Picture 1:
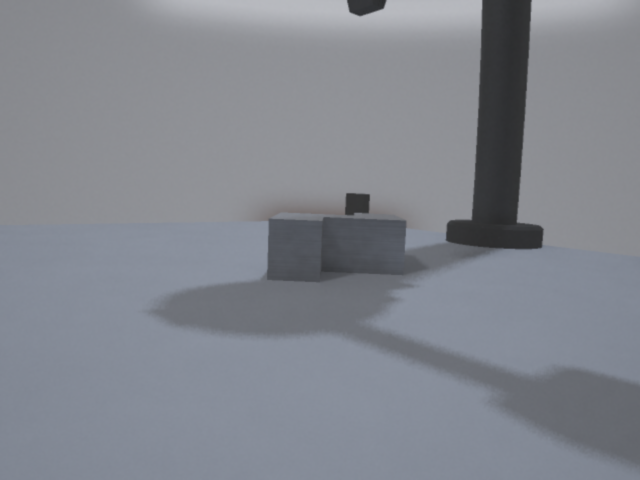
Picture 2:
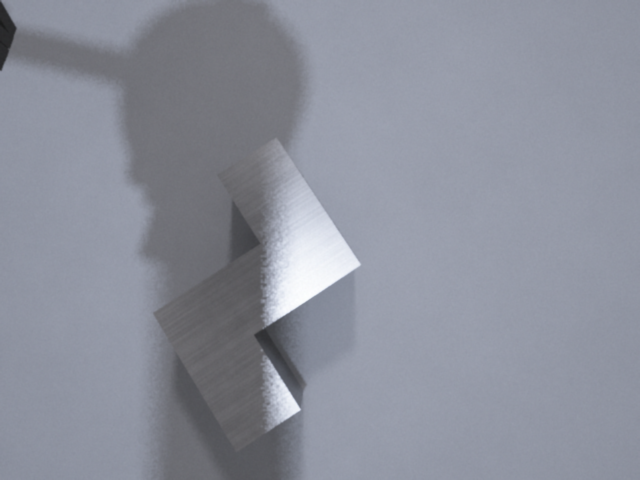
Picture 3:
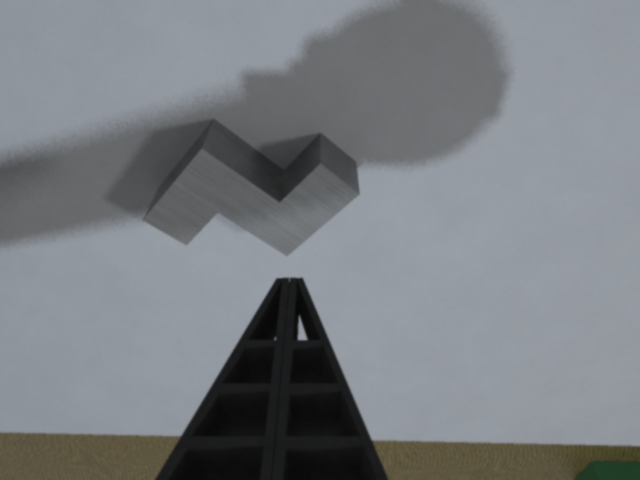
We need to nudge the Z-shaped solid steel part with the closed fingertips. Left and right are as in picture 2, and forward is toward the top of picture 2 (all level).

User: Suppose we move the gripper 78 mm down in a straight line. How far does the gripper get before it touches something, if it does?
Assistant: All the way
